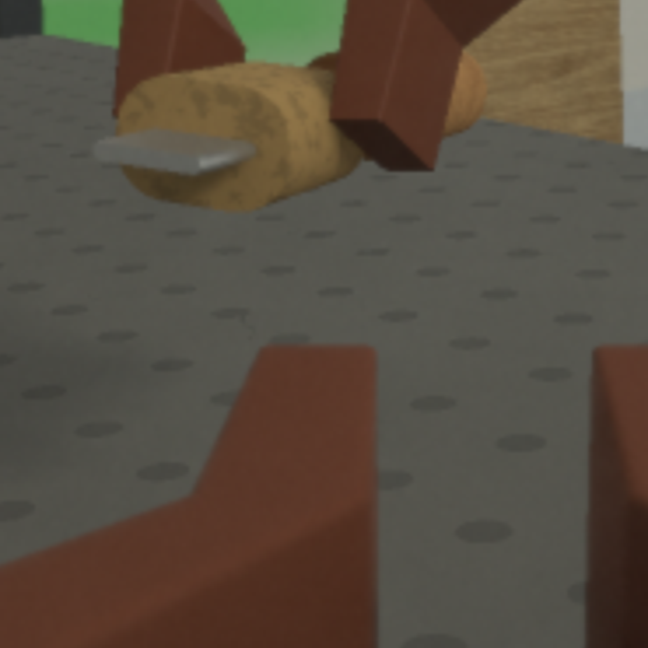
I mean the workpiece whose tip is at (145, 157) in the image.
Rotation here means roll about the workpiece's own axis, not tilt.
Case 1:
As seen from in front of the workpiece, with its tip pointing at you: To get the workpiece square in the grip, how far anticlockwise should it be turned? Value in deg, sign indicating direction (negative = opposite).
7
